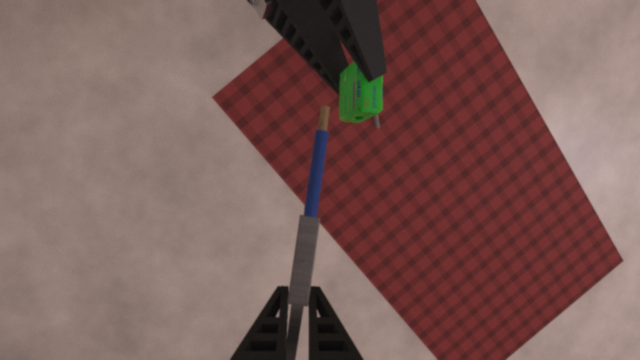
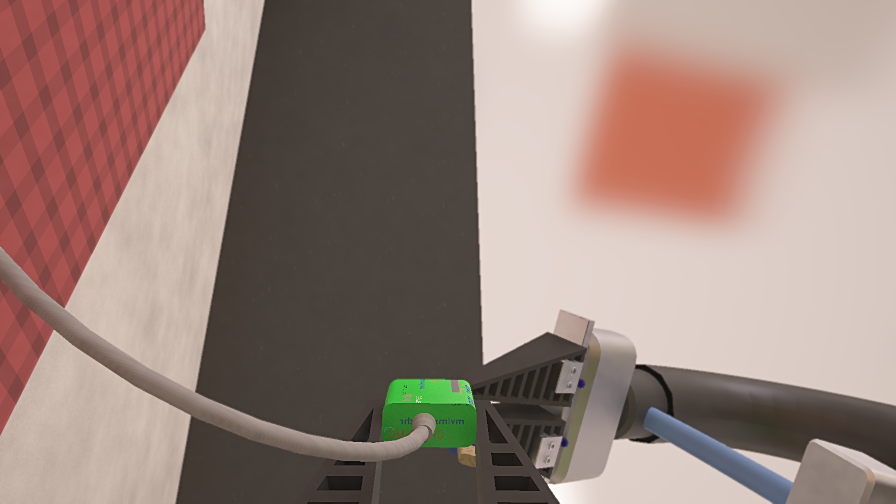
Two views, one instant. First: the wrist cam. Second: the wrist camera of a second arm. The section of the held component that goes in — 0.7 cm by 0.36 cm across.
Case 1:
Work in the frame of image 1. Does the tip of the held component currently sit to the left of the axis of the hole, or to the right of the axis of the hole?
left
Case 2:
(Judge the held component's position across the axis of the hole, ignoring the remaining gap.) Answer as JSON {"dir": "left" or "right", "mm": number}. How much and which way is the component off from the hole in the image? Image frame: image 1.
{"dir": "left", "mm": 14}
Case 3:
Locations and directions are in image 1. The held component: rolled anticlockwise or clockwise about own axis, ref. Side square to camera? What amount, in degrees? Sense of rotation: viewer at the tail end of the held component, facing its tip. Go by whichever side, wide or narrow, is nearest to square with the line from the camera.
Can't tell exactly from this view: probably between 17 degrees clockwise and 11 degrees anticlockwise. I'd look again from closer, or from another side.
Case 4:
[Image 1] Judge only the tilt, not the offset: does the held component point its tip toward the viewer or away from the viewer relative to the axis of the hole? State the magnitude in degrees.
3 degrees away
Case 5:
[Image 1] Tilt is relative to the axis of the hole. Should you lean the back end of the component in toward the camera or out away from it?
away
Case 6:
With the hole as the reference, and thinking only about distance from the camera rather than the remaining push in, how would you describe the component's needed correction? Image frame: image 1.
Further from the camera
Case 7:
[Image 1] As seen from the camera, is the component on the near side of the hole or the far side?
near
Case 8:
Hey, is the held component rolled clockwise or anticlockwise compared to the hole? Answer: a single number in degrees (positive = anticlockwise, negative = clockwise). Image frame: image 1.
15
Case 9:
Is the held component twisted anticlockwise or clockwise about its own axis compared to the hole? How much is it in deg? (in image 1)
15 degrees anticlockwise
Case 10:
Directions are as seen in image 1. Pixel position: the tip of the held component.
x=325, y=108
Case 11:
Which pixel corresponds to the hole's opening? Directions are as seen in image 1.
x=358, y=118
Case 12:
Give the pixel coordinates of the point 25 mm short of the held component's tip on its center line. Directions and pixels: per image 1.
x=316, y=168
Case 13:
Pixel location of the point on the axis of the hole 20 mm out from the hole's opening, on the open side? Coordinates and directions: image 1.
x=358, y=161
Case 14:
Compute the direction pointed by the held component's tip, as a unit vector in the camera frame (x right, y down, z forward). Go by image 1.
[0.14, -0.99, 0.08]
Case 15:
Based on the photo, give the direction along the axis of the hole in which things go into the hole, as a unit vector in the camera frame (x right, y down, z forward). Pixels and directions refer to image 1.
[0.02, -1.00, 0.04]
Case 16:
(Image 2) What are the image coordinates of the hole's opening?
x=425, y=396
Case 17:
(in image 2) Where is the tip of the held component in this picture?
x=469, y=460
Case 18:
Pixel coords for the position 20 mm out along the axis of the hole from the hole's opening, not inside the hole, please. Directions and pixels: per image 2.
x=425, y=377
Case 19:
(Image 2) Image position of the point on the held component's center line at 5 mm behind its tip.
x=468, y=455
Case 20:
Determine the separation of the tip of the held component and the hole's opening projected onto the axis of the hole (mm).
0
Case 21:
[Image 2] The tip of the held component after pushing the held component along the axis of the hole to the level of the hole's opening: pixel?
x=469, y=460
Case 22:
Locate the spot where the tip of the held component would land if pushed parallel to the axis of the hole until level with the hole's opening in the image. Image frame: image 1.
x=325, y=106
